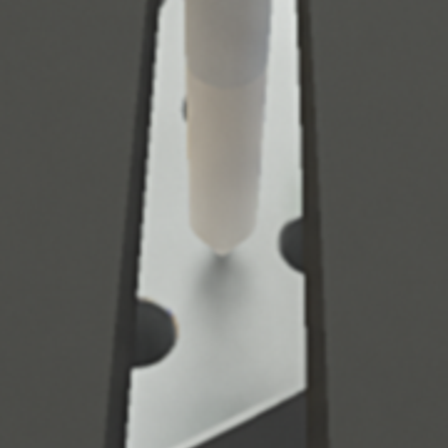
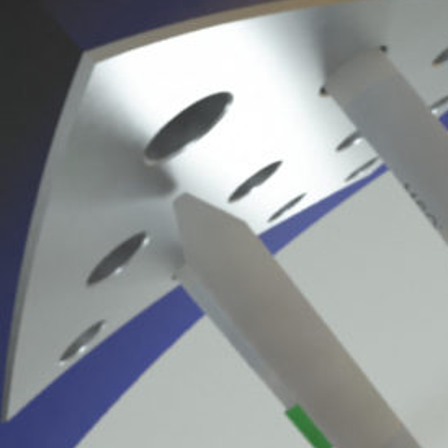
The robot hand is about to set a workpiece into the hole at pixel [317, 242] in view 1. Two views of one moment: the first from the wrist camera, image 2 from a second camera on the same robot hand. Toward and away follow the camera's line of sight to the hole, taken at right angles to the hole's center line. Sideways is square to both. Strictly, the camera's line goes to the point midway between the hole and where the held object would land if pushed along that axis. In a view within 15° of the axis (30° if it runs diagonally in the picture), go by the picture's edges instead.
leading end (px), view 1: (222, 247)
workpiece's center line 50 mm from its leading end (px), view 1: (226, 65)
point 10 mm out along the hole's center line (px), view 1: (320, 213)
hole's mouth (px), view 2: (118, 259)
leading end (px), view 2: (179, 198)
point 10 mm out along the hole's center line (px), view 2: (152, 300)
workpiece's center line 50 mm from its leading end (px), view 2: (366, 432)
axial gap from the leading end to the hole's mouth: 1 mm
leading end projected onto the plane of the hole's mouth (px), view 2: (175, 193)
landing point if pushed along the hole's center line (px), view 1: (222, 251)

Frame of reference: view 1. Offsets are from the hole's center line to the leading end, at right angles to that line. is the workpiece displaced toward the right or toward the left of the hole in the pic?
toward the left

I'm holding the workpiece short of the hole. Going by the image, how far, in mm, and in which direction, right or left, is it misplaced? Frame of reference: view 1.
16 mm, left

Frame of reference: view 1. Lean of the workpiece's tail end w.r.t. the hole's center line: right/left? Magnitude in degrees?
right, 1°

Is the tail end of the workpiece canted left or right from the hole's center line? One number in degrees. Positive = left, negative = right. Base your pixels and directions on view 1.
-1

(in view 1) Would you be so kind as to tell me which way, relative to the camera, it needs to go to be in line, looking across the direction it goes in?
Away from the camera
